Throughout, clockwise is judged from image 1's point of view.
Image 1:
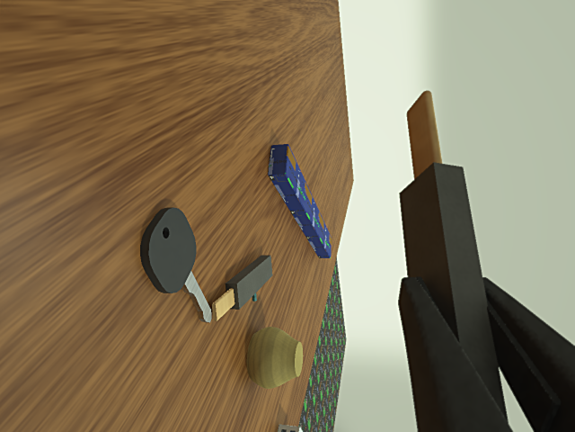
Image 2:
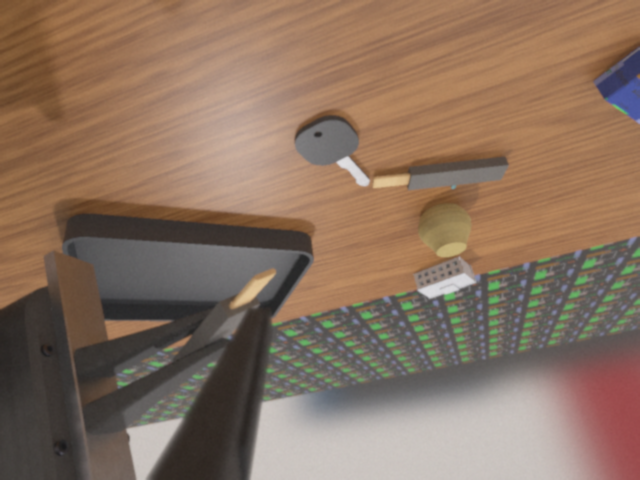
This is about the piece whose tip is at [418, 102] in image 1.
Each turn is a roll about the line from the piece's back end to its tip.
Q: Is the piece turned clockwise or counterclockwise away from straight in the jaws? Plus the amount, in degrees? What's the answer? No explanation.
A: clockwise, 13.5 degrees

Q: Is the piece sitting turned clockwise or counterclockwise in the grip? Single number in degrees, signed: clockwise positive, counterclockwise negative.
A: 13.5
